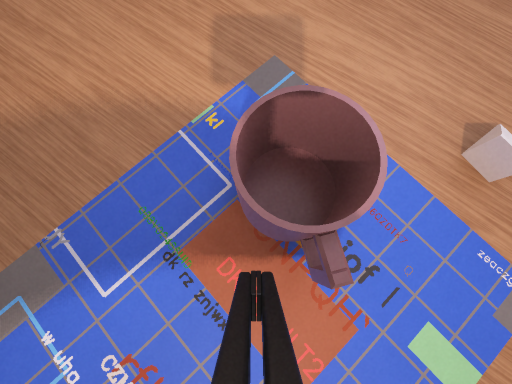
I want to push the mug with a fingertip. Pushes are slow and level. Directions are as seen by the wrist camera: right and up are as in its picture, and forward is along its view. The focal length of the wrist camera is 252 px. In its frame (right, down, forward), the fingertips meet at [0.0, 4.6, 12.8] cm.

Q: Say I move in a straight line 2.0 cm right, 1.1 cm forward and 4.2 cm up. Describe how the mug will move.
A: It slides along with almost no turn.

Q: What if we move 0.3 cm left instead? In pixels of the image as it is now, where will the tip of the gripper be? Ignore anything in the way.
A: [249, 283]

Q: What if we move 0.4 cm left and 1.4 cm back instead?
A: [246, 294]

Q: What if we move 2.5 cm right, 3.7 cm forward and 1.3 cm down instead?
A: [293, 282]

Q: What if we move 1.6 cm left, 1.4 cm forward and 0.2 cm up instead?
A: [228, 270]

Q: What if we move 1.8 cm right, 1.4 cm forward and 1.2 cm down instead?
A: [287, 295]

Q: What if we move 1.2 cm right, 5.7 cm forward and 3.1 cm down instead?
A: [271, 296]

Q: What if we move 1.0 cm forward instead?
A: [256, 277]
